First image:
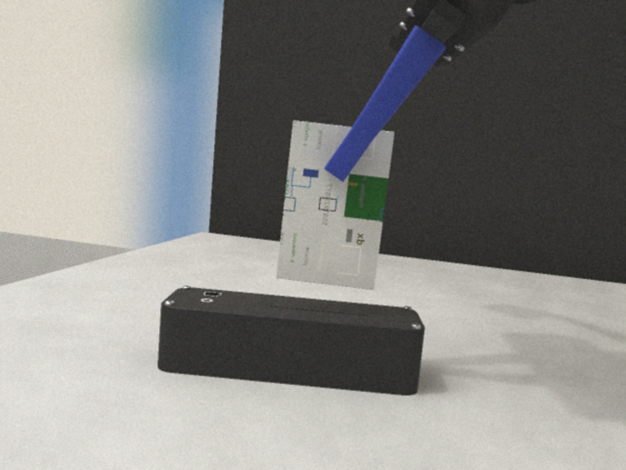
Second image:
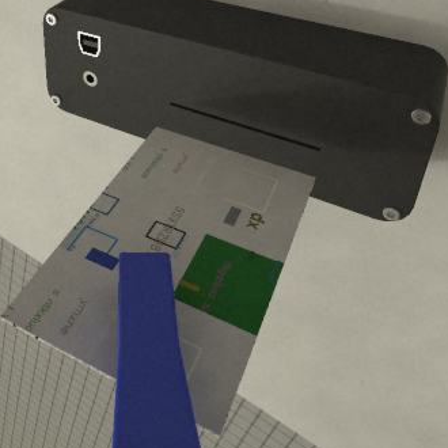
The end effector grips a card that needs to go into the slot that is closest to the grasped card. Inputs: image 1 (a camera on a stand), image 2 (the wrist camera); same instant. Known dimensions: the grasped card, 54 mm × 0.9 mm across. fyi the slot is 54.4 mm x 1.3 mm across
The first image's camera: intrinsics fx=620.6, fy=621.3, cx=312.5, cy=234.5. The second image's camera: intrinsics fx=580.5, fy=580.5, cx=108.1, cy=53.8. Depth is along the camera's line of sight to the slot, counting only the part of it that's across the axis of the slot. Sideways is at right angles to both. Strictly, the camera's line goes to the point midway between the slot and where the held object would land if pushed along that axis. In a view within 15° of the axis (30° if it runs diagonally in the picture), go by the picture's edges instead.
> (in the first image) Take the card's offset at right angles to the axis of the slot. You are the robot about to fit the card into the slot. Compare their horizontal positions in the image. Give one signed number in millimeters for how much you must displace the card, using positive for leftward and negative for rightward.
+2.4 mm
